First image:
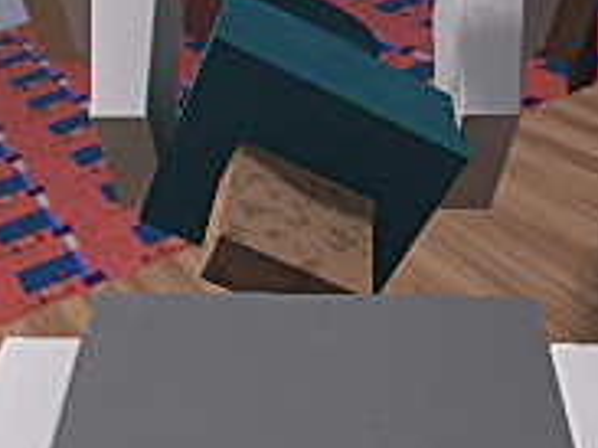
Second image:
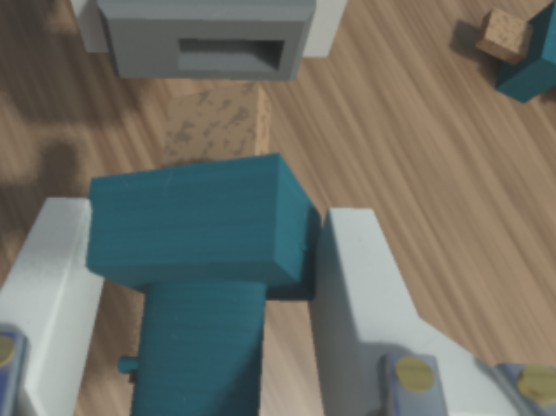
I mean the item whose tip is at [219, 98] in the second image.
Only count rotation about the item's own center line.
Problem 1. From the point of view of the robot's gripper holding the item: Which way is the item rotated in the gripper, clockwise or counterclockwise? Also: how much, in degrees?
26 degrees counterclockwise
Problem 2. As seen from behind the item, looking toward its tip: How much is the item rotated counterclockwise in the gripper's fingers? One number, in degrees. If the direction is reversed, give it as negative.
+26
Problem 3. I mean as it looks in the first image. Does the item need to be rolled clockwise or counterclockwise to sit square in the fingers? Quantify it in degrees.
26 degrees counterclockwise
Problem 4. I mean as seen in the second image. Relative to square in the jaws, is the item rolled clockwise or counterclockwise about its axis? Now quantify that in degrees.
26 degrees counterclockwise
